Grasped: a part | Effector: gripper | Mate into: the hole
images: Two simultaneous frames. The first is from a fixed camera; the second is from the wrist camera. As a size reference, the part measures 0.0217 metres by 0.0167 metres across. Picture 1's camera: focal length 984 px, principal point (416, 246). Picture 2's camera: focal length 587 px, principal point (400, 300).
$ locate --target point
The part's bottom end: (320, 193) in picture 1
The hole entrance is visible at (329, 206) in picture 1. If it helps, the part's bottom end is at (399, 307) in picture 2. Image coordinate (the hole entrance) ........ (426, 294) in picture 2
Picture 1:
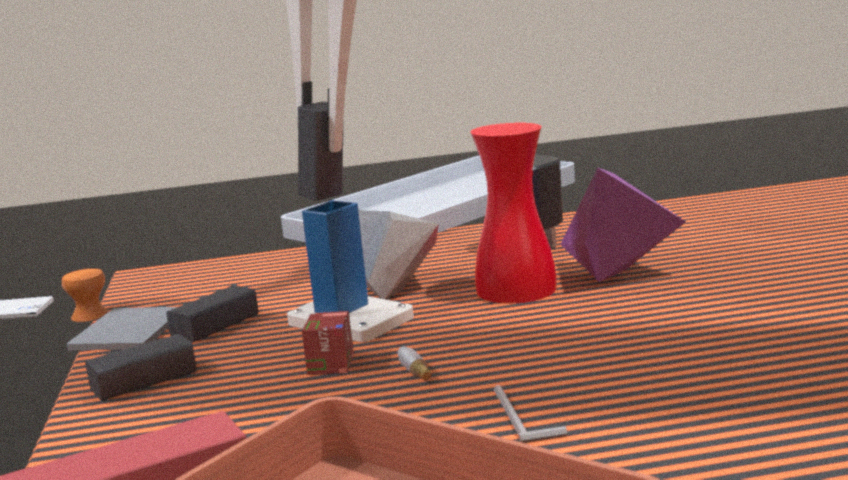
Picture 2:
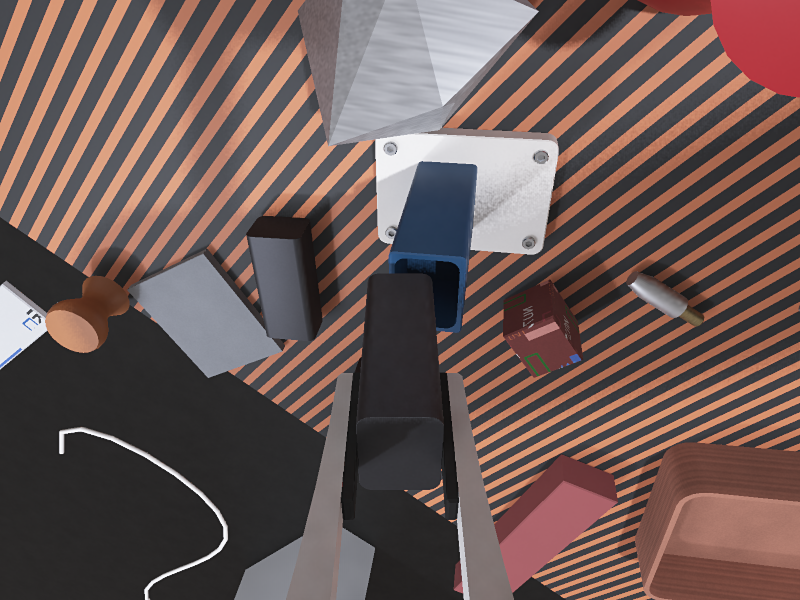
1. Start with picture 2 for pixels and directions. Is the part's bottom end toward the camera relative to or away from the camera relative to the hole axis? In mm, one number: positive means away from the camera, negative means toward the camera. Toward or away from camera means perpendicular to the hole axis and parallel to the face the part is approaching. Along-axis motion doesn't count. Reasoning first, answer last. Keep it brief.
Picture 2: leading end at (399, 307), hole at (426, 294)
Picture 1: leading end at (320, 193), hole at (329, 206)
Let g be the gap along the axis, d the offset away from picture 2's camera, and s the offset to the right in picture 2
s ≈ -6.1 mm
In picture 2 it looks 4.8 mm out along the axis: 0.59 g + 0.81 d + 0.03 s = 4.8
In picture 1 it looks 7.7 mm out along the axis: 0.97 g - 0.13 d - 0.19 s = 7.7
Solving: g = 6.9 mm, d = 1.1 mm
Answer: +1.1

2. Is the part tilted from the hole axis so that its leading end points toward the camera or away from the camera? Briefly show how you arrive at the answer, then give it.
If it were straight, the part would be seen about 38° from end-on
It's seen about 36° from end-on
Its back end leans 38 - 36 = 2° toward the camera, so its leading end points away from the camera
Answer: away
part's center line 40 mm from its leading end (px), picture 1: (320, 123)
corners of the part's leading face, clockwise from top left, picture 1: (295, 194), (323, 186), (344, 193), (317, 201)
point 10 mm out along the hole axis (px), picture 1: (327, 189)
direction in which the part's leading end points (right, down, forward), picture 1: [-0.04, 0.93, 0.36]
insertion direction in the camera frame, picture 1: [0.09, 0.96, 0.28]
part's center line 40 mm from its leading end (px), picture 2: (399, 419)
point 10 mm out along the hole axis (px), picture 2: (421, 316)
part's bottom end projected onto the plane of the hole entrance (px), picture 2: (403, 292)
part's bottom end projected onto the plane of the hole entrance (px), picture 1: (321, 205)

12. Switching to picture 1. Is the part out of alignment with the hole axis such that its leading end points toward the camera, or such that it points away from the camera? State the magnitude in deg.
away, 6 deg

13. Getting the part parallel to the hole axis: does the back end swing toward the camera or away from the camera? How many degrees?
away, 6 deg
